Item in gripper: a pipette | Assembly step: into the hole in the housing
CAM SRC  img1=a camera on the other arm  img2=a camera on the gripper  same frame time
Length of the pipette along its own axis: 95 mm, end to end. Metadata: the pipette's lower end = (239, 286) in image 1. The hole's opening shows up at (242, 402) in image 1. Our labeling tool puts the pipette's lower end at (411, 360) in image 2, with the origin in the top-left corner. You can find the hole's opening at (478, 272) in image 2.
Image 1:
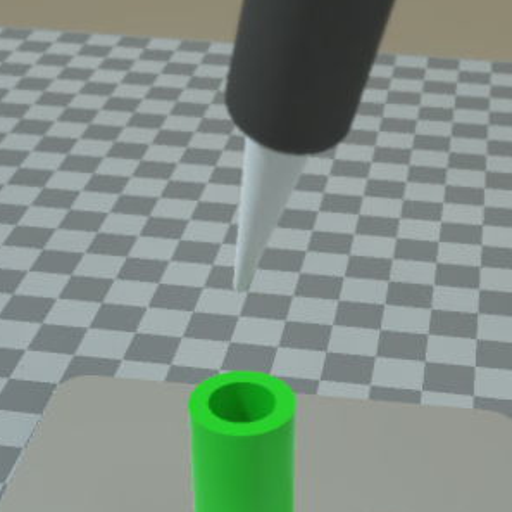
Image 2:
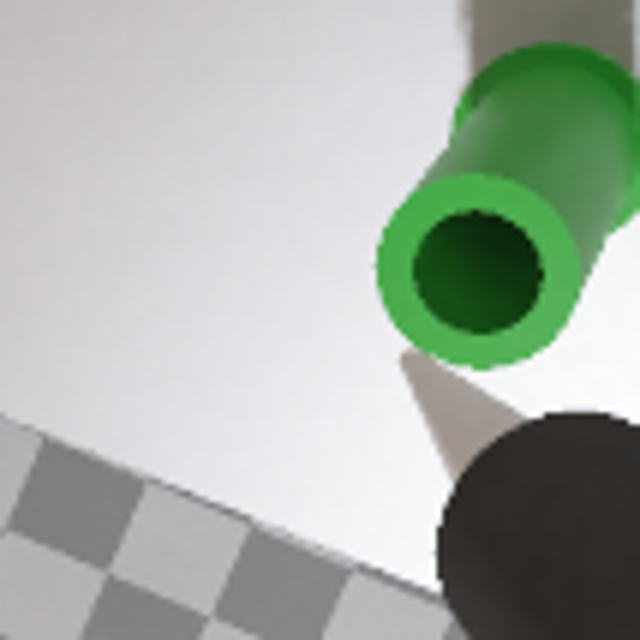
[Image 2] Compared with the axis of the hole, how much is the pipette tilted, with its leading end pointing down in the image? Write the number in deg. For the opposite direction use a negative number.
+3

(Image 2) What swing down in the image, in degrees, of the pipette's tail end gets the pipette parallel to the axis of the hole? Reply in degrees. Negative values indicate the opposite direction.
+3

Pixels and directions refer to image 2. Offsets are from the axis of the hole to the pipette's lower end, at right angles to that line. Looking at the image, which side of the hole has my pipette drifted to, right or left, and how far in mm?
Left, 0.9 mm

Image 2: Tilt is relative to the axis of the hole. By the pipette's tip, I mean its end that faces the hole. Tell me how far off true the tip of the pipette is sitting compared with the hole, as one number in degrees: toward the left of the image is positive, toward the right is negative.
26°
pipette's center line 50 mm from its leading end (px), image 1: (309, 31)
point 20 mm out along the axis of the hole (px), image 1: (240, 293)
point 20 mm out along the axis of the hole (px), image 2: (424, 359)
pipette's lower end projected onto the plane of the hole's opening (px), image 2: (467, 271)
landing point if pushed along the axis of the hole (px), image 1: (241, 398)

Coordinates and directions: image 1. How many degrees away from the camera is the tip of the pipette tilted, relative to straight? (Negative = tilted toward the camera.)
25°

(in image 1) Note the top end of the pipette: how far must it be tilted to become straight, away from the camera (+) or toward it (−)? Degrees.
25°
